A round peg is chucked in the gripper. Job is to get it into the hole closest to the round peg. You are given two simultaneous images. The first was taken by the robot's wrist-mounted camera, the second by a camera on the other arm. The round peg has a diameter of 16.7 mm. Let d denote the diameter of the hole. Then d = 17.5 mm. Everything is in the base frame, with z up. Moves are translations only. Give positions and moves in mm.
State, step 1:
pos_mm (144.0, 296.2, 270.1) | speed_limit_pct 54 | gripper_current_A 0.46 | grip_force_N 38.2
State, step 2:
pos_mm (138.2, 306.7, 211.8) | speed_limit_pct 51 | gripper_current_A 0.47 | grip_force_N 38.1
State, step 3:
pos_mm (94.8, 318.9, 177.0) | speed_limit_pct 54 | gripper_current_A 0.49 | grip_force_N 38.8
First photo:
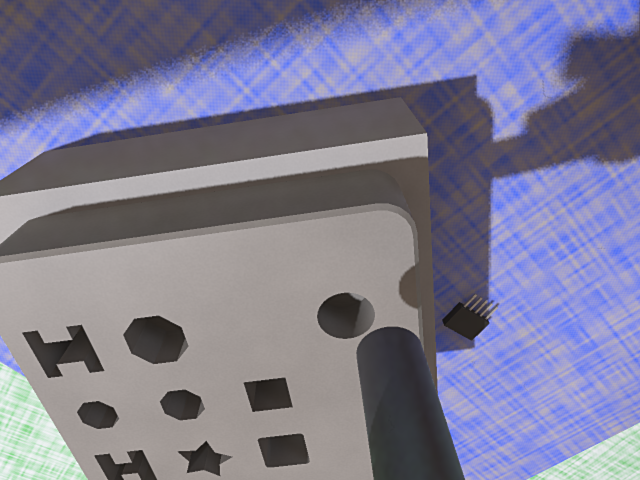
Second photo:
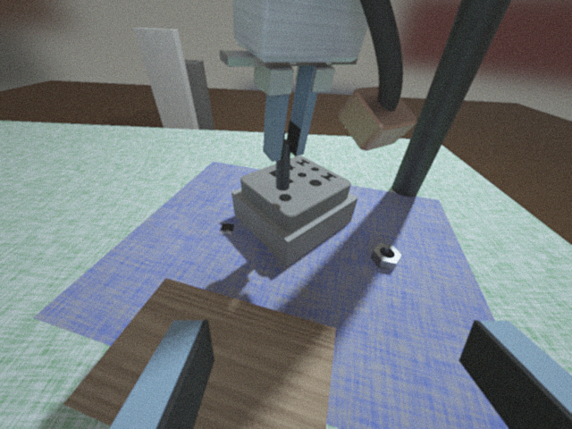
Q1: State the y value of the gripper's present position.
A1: 318.9
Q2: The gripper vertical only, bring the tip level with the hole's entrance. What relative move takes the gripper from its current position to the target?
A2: (0.0, 0.0, -24.0)
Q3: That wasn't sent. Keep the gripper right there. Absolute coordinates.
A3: (94.8, 318.9, 177.0)
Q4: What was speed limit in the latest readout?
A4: 54%
